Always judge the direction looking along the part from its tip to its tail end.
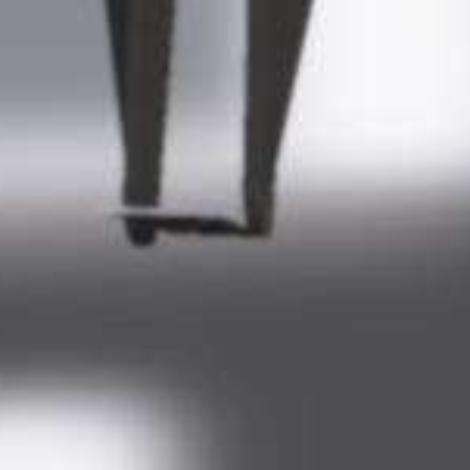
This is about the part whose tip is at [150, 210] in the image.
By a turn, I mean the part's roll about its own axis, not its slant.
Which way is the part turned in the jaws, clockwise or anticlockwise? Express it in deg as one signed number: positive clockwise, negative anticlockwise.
7
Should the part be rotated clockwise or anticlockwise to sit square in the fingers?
anticlockwise
